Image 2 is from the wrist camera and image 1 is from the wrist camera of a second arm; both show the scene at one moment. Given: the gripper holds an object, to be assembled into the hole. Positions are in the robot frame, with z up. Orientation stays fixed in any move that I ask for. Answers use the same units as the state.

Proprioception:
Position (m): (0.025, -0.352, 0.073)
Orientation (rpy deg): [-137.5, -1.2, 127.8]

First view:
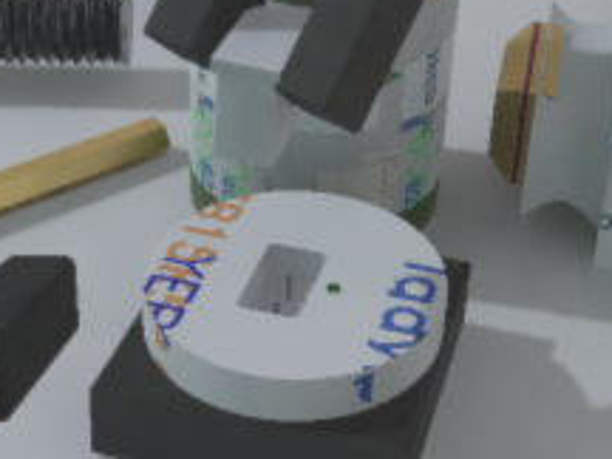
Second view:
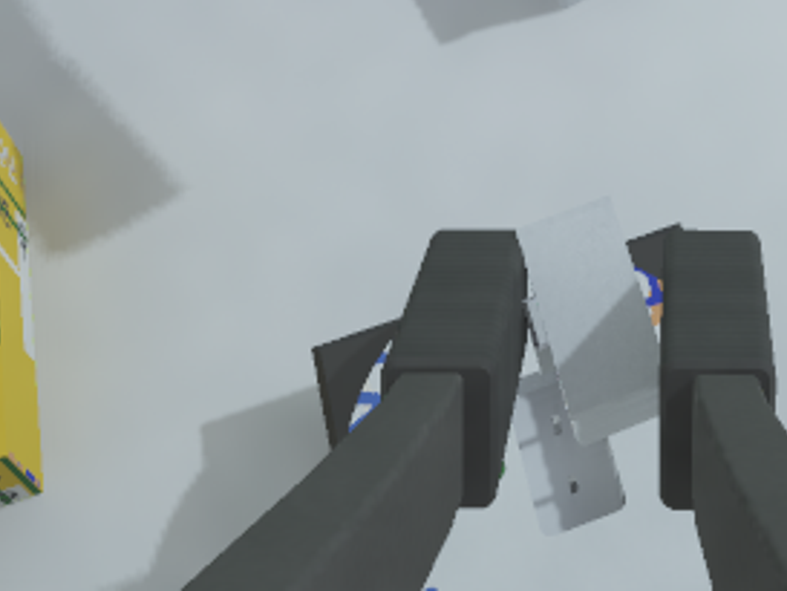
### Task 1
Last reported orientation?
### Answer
[-137.5, -1.2, 127.8]

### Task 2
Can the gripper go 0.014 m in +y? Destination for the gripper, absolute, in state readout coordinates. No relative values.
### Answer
(0.025, -0.338, 0.073)

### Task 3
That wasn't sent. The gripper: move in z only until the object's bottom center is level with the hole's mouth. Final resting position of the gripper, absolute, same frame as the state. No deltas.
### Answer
(0.025, -0.352, 0.049)
